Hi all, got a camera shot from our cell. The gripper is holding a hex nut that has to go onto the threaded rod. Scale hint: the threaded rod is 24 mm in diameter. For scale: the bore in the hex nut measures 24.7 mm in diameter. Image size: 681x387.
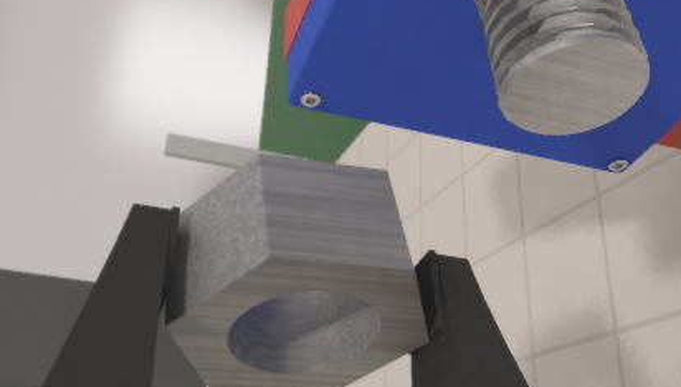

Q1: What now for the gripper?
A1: Swing the hex nut's rear end 8° left and 5° to the far side, pivoting on its leading end. Shift the hex nut 49.9 mm right and 17.1 mm to the near side. Then guide it straight on.

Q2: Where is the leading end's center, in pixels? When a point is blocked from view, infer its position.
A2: (291, 233)

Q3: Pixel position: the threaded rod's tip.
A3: (574, 92)

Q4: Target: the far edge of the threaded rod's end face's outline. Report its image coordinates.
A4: (569, 134)

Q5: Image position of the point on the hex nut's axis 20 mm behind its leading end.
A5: (304, 332)

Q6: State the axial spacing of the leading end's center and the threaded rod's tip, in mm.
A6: 9.8 mm

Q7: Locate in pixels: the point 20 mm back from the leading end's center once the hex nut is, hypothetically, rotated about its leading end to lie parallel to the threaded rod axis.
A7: (289, 340)

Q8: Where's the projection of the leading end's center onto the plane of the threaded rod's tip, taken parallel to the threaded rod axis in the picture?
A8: (291, 188)
